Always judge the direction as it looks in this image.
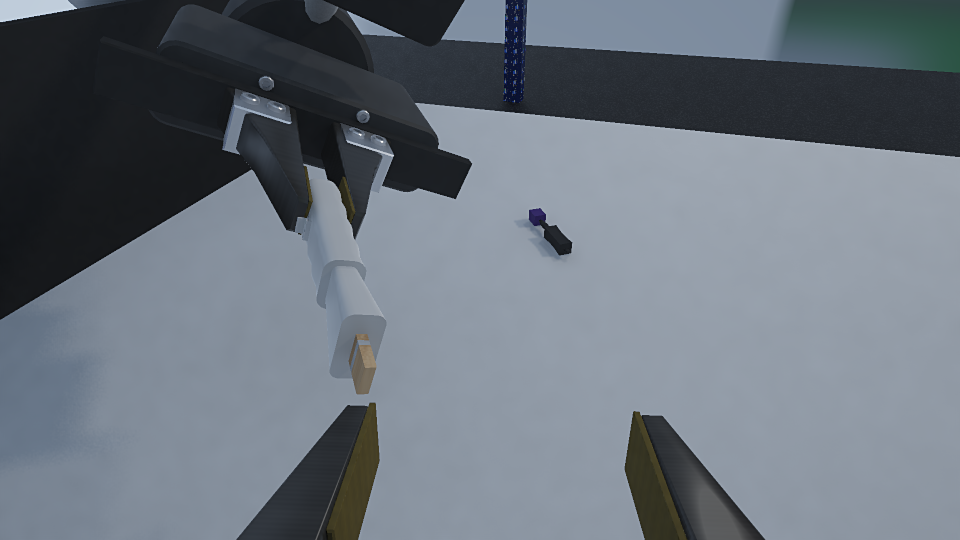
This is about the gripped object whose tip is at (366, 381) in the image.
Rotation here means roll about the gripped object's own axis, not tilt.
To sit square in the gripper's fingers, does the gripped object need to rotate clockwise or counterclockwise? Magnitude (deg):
clockwise, 7 deg
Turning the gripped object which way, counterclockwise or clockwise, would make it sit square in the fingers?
clockwise
